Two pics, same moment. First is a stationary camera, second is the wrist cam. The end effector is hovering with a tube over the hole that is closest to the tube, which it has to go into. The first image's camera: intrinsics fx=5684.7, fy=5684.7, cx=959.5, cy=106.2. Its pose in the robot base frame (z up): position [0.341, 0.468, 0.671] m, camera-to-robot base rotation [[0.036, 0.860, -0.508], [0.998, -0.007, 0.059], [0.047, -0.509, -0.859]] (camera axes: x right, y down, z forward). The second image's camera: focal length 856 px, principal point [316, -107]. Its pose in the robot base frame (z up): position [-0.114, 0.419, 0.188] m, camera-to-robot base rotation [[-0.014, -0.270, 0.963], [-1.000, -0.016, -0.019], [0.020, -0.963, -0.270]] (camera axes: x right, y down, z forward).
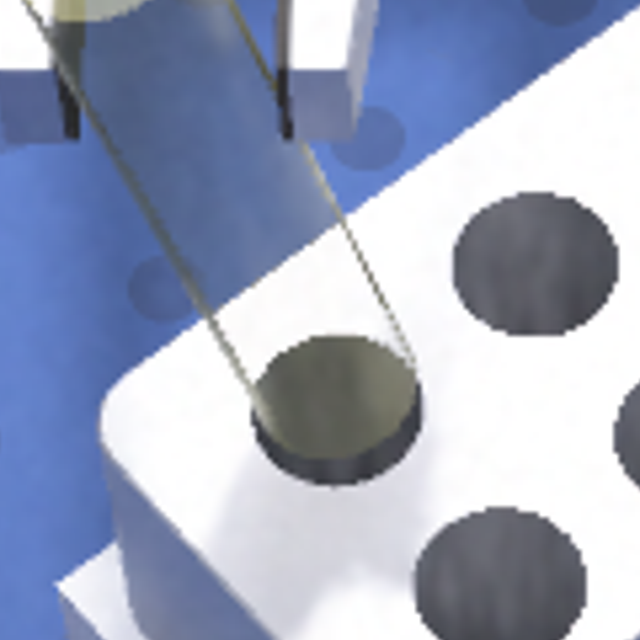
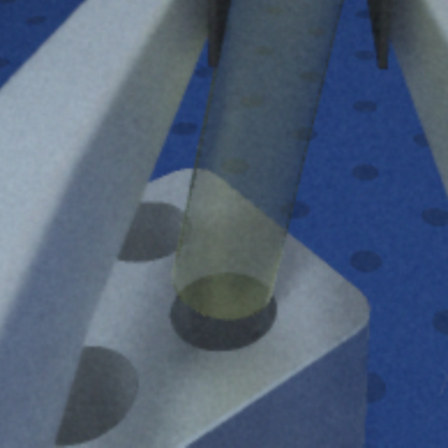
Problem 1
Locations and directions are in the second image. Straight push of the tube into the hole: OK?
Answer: No. Swing the tube's rear end 11.2° left, pivoting on its bottom. Then push it straight in.
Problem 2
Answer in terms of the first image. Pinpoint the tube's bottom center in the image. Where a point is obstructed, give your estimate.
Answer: [338, 388]
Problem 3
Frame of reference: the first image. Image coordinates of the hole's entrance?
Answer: [337, 409]
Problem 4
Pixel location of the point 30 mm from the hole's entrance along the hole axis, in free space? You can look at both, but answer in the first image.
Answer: [325, 288]
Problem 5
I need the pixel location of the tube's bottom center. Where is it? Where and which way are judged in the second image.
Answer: [221, 284]
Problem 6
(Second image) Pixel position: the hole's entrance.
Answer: [224, 309]
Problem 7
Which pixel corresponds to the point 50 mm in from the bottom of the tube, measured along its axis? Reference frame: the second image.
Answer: [274, 51]
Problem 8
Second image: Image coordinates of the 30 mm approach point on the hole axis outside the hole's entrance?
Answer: [222, 174]
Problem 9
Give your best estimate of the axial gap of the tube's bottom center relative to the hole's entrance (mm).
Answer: 5.7 mm
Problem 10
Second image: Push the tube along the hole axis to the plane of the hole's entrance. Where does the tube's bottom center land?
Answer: [222, 309]
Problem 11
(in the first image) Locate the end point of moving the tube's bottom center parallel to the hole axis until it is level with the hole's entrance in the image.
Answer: [340, 410]
